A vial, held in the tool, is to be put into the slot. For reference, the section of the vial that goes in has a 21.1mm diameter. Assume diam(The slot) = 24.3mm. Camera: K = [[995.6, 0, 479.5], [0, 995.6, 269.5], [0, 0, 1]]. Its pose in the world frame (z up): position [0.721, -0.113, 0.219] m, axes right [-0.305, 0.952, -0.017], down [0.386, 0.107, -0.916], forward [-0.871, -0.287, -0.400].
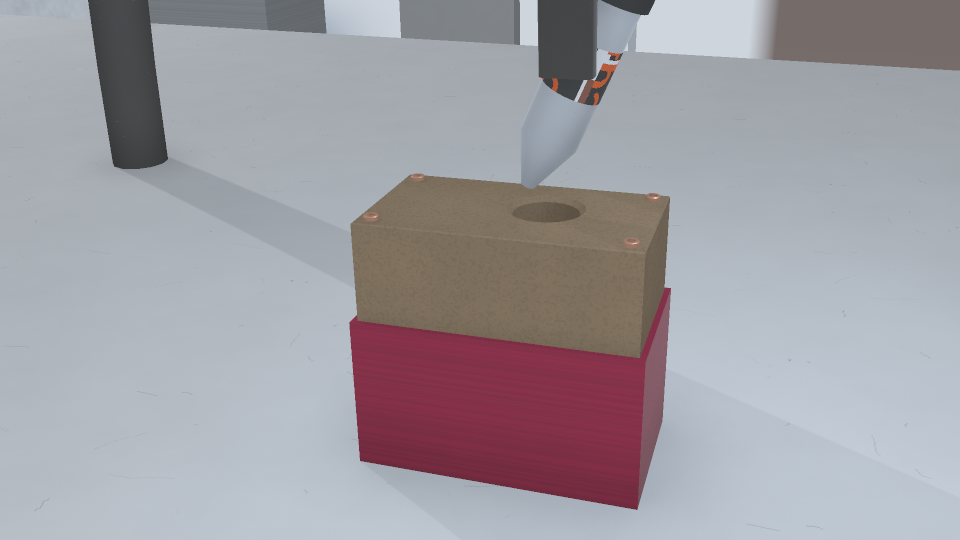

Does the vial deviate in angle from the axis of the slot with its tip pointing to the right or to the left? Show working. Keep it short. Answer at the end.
Tip at (527, 184)
50 mm back along its center line: (585, 57)
If it were straight, that would be at (527, 42)
The difference has a component of 58.0 px to the right
At about 3.01 px/mm, that's 58.0 / 3.01 = 19.3 mm
Its tail end leans asin(19.3 / 50) = 23° that way, so its tip points to the left
Answer: left
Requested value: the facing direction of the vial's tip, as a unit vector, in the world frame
[0.02, -0.39, -0.92]
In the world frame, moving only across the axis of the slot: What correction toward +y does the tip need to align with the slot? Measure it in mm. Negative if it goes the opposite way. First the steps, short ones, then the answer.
Move to the right ≈ 6.7 mm, along [-0.25, 0.97, 0.00]
Move further from the camera ≈ -1.8 mm, along [-0.97, -0.25, 0.00]
y: 6.7 × 0.97 + -1.8 × -0.25 = 6.9 mm
Answer: 6.9
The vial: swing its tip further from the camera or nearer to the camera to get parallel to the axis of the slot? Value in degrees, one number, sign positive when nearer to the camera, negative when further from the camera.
5
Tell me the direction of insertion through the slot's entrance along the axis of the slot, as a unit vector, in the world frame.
[0.00, 0.00, -1.00]
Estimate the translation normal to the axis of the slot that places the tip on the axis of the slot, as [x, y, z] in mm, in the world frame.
[0.0, 6.9, 0.0]
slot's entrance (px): (546, 208)
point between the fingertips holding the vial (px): (577, 66)
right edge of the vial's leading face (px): (534, 187)
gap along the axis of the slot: 8.2 mm
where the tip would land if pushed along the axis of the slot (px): (527, 206)
